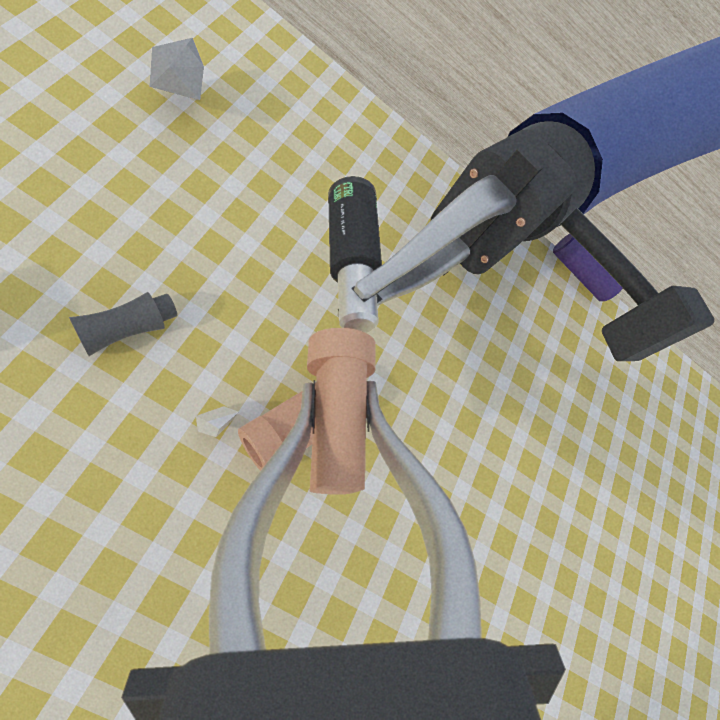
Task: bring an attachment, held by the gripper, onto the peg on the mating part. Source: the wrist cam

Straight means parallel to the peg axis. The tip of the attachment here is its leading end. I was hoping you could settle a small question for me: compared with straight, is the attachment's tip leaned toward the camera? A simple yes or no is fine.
Yes

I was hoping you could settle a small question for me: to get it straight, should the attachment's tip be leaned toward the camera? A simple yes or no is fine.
No

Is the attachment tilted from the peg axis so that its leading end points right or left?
Right

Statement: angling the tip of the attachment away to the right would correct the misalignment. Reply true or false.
false
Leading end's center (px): [342, 342]
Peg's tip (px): [359, 326]
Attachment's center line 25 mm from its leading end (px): [340, 396]
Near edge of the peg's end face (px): [359, 318]
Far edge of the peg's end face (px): [359, 333]
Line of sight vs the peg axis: 59.8 deg
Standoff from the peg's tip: 0.0072 m
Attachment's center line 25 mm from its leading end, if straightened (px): [344, 395]
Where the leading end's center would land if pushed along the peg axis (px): [341, 328]
